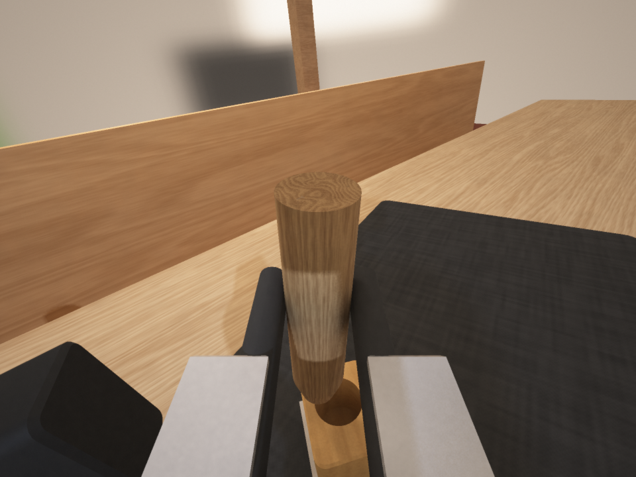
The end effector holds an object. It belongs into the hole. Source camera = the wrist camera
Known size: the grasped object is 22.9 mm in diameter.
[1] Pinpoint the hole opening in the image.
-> (338, 400)
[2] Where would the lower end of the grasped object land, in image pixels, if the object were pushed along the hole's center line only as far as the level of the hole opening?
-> (319, 396)
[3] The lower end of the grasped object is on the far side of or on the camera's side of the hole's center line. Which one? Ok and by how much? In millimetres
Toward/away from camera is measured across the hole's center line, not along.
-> Far side, 3.2 mm
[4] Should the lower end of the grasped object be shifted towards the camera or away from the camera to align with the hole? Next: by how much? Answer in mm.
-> Towards, 3.2 mm
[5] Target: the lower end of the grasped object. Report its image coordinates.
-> (318, 386)
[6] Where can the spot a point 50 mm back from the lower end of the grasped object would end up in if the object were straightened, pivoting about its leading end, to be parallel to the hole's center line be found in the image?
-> (305, 311)
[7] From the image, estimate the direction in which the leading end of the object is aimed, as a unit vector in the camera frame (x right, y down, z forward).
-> [0.00, 0.81, 0.59]
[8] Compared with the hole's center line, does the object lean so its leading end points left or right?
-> Left
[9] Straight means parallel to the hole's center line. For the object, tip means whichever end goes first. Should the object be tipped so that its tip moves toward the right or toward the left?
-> Its tip should move toward the right.
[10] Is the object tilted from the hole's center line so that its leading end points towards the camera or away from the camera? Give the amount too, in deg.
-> Away, 6°
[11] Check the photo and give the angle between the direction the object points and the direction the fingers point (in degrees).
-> 88°
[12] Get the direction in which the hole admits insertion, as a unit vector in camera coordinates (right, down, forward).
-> [0.10, 0.85, 0.52]
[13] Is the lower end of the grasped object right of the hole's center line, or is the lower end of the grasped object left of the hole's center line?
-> Left
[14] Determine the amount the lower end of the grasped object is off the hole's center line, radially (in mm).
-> 9.2 mm
